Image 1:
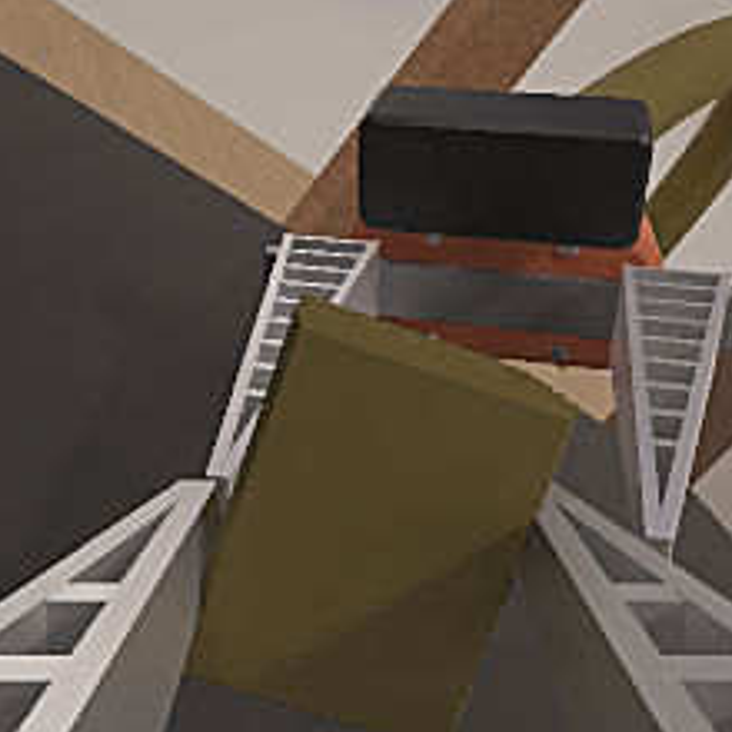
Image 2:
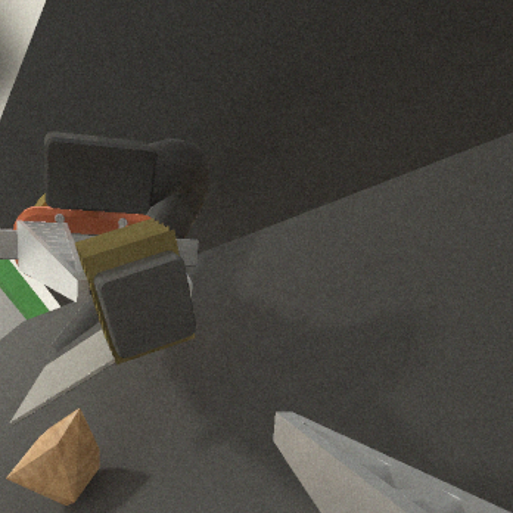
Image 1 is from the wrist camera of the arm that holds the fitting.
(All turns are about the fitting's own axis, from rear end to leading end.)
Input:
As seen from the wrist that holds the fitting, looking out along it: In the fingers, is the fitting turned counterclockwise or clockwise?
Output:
Clockwise
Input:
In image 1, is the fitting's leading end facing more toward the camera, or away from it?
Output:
Away
